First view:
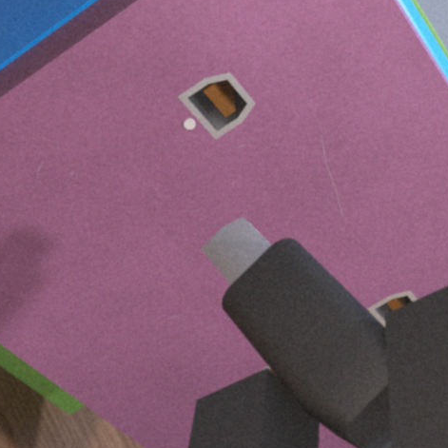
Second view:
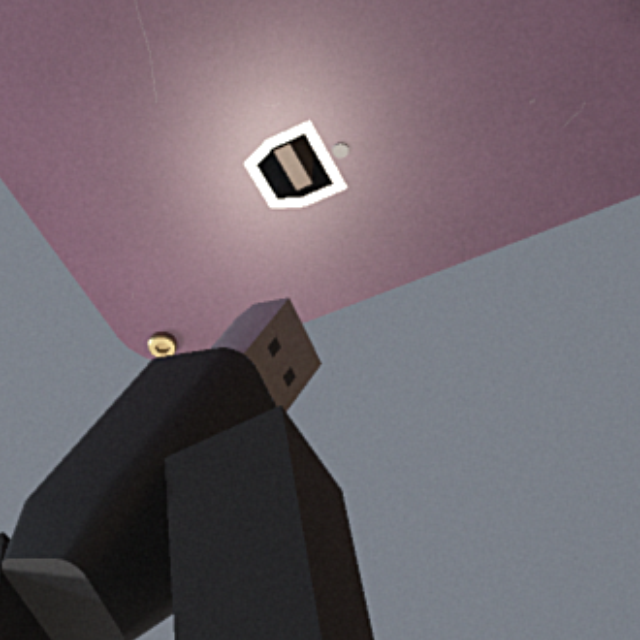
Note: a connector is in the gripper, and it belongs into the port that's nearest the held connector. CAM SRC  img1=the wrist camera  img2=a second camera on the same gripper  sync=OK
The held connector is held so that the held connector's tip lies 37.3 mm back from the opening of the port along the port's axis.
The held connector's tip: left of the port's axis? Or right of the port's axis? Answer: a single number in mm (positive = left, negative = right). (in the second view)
0.5

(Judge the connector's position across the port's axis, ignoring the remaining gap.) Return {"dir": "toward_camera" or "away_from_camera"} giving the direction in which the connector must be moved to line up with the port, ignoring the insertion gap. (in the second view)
{"dir": "away_from_camera"}

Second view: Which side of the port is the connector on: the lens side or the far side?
the lens side

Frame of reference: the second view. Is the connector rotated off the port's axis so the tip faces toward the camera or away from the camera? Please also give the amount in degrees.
Toward, 2 degrees

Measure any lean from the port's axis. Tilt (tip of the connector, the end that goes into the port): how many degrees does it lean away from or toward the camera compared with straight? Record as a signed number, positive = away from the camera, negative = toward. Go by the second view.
-2°

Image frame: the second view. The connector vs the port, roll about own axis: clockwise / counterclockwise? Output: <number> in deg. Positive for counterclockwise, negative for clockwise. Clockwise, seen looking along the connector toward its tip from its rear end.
0

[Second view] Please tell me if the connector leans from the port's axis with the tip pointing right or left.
Right

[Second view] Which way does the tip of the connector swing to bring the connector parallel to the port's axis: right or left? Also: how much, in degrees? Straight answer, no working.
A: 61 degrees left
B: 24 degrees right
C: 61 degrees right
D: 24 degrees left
D
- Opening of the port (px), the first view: [219, 103]
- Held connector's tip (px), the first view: [234, 244]
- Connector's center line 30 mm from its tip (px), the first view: [347, 367]
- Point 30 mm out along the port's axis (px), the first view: [227, 200]
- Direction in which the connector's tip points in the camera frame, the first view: [-0.55, -0.48, 0.69]
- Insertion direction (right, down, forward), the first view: [-0.17, -0.60, 0.78]
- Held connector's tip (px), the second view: [277, 334]
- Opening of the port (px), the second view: [292, 170]
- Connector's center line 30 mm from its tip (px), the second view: [122, 528]
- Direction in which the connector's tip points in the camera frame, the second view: [0.52, -0.56, 0.64]
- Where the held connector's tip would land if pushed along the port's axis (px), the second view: [290, 152]
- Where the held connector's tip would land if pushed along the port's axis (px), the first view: [224, 115]

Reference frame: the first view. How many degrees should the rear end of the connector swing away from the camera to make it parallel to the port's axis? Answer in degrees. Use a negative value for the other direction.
3
